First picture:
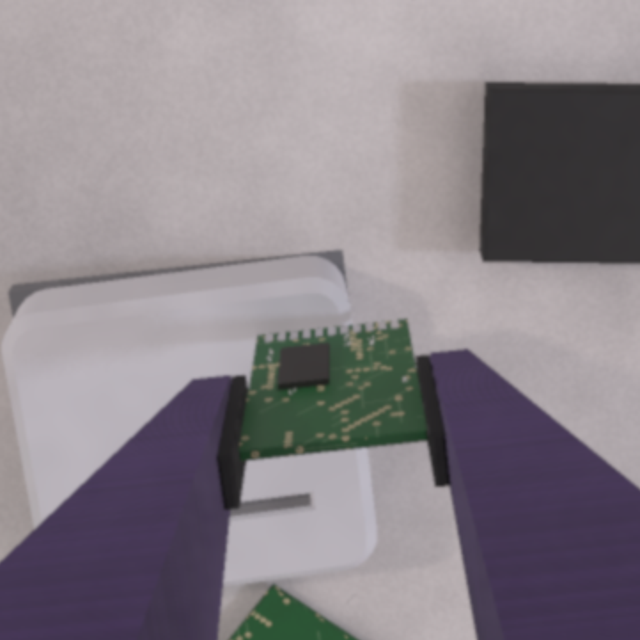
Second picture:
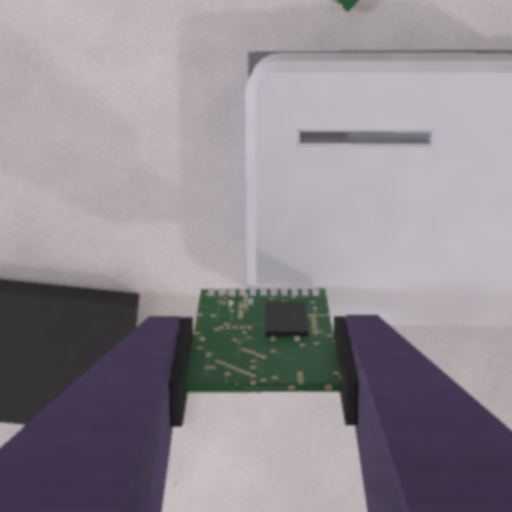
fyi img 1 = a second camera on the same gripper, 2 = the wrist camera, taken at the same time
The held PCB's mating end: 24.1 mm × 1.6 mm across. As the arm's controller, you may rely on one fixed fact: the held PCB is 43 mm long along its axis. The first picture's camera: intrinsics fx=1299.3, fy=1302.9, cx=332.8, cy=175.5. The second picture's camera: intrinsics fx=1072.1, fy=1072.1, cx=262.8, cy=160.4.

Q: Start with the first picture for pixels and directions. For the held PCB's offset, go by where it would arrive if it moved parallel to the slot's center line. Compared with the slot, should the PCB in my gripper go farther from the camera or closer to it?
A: It should go farther from the camera.
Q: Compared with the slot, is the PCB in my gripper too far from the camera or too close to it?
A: It's too close to the camera.
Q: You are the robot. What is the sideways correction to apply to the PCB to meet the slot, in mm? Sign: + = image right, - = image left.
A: -17.1 mm
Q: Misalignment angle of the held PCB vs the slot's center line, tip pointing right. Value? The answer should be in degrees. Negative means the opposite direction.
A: 3
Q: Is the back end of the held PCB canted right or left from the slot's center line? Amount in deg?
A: 3° left
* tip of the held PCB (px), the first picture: [332, 331]
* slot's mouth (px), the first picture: [237, 510]
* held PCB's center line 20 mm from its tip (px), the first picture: [333, 377]
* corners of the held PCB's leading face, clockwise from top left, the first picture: [257, 334], [407, 317], [408, 327], [258, 344]
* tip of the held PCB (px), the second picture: [263, 292]
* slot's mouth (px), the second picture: [365, 138]
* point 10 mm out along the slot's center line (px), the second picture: [367, 149]
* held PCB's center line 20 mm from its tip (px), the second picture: [263, 331]
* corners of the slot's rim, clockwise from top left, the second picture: [299, 132], [431, 132], [431, 144], [299, 144]
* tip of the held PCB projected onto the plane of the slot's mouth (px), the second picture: [263, 288]
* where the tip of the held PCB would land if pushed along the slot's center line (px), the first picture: [331, 325]
